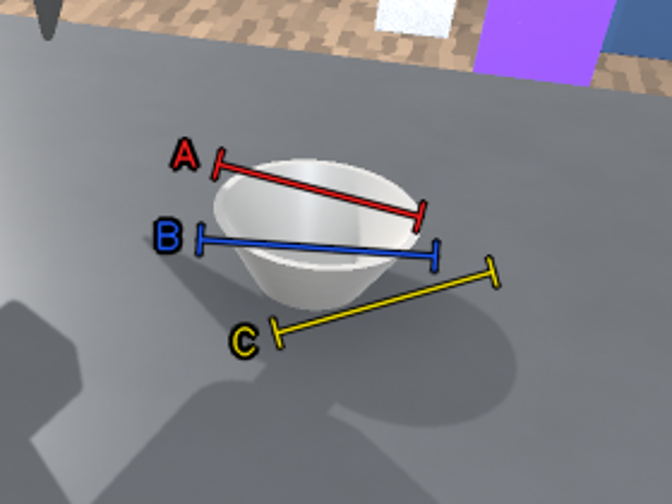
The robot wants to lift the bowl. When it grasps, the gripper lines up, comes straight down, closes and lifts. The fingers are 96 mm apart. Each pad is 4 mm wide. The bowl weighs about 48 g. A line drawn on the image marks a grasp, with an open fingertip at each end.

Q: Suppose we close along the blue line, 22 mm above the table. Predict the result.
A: It's held firmly, and lifts cleanly.
